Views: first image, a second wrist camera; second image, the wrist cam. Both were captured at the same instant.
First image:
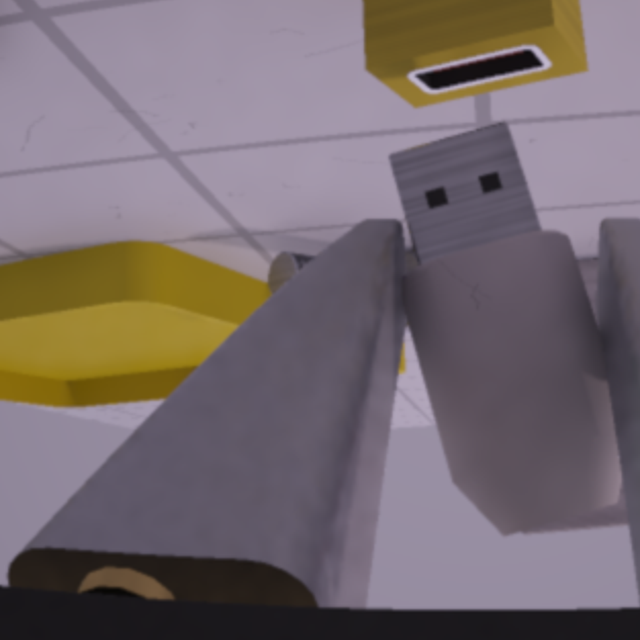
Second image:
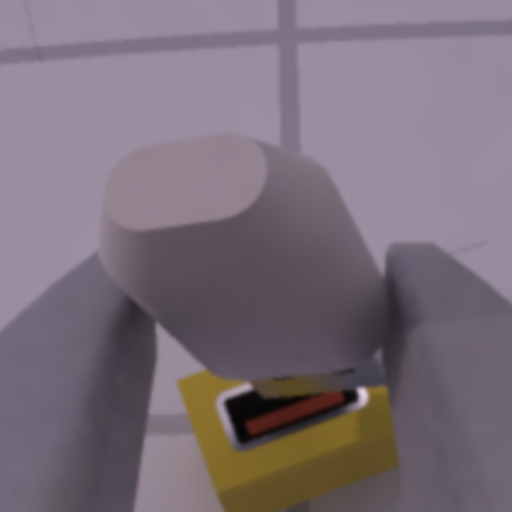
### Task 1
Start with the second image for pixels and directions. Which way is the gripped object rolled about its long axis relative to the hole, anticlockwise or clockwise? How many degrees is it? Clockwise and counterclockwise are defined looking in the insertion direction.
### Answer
20° clockwise
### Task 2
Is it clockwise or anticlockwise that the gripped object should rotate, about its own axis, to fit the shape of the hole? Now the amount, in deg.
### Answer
20° anticlockwise
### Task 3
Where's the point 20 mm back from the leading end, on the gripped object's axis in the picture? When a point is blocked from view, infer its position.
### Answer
(263, 286)
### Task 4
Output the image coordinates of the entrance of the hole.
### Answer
(291, 400)
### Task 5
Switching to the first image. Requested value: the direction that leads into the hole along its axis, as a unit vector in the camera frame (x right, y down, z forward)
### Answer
[-0.08, -0.97, 0.21]
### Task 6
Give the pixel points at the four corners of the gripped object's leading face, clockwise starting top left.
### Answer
(387, 153), (507, 119), (507, 137), (392, 169)
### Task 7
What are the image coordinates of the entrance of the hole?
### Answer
(479, 69)
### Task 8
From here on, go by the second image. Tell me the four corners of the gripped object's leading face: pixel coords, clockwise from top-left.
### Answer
(262, 352), (391, 338), (393, 386), (262, 399)
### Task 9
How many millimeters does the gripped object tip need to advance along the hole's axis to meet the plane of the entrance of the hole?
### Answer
7.7 mm
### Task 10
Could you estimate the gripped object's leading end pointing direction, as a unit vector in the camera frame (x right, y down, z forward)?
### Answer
[0.30, 0.35, 0.89]
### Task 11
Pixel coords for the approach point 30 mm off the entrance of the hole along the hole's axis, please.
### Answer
(266, 264)
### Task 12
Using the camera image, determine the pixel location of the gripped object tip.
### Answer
(326, 369)
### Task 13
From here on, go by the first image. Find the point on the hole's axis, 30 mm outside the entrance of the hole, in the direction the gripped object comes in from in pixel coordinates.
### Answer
(503, 367)
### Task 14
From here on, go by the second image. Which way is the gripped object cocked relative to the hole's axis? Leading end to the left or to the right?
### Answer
Right
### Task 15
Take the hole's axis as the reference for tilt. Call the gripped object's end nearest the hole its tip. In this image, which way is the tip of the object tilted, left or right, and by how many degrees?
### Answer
Right, 12 degrees
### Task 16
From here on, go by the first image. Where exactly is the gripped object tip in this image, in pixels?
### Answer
(448, 145)
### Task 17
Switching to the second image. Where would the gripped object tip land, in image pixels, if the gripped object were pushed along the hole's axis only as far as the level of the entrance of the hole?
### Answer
(329, 397)
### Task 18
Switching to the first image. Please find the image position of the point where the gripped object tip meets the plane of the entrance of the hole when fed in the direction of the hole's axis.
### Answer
(443, 73)
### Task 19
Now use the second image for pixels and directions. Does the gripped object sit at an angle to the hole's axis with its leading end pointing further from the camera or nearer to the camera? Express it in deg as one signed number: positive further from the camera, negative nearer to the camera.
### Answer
0
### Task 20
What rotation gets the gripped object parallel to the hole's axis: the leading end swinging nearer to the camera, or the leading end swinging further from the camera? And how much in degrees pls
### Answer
0°
